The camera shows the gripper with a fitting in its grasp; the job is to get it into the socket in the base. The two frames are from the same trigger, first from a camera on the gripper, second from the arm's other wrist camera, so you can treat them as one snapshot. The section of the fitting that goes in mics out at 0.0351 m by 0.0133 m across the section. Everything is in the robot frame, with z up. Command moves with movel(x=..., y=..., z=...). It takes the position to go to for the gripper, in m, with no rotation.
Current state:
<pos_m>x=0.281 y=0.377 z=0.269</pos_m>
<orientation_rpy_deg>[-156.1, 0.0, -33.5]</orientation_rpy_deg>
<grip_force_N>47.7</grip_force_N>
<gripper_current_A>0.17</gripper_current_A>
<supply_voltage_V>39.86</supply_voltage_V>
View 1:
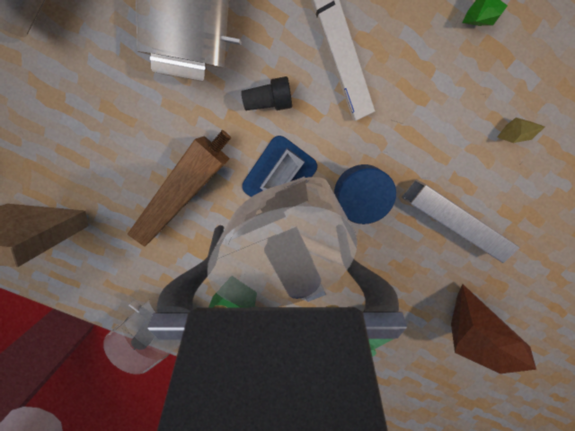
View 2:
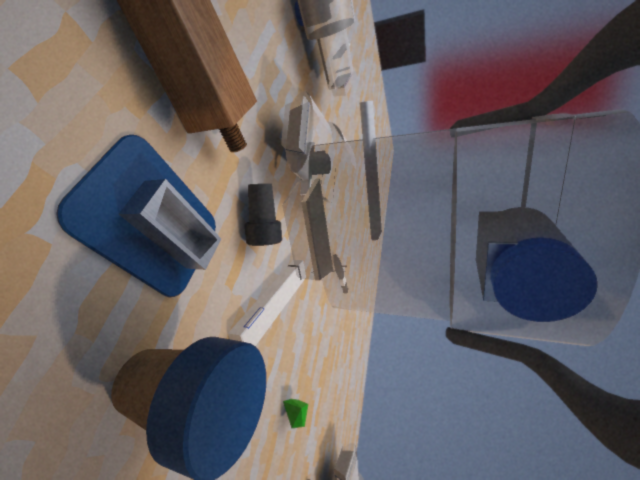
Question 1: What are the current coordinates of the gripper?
x=0.281 y=0.377 z=0.269
